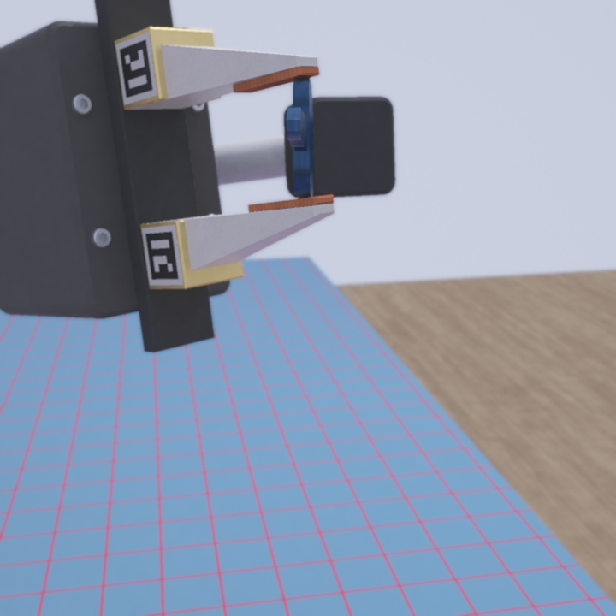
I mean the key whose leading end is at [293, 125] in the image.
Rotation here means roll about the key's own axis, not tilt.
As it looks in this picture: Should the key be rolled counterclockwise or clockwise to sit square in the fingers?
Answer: Counterclockwise
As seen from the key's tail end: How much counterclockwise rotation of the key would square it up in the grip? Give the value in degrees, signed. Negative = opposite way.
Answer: -6.3
